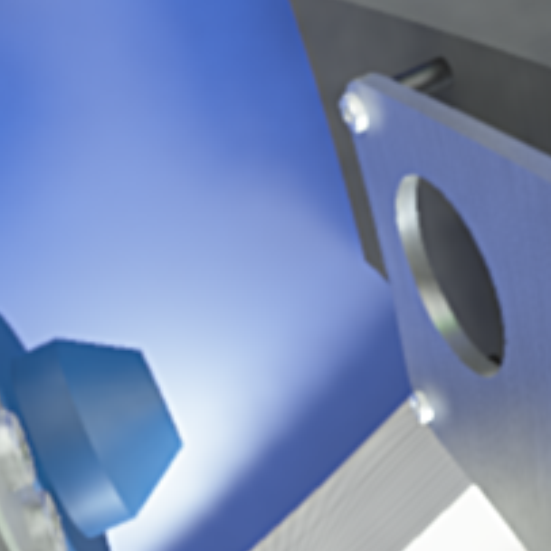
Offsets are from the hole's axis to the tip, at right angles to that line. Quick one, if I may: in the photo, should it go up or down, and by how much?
Down, 1 mm
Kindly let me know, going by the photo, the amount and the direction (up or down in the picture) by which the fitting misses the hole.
Up, 1 mm
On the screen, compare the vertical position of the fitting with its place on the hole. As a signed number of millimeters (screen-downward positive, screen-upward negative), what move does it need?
+1 mm
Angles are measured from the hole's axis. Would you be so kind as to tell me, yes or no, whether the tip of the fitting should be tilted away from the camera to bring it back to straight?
Yes
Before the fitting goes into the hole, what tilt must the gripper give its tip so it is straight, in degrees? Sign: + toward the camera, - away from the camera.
-2°
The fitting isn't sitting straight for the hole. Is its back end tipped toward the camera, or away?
Away
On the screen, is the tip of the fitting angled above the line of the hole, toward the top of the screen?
Yes
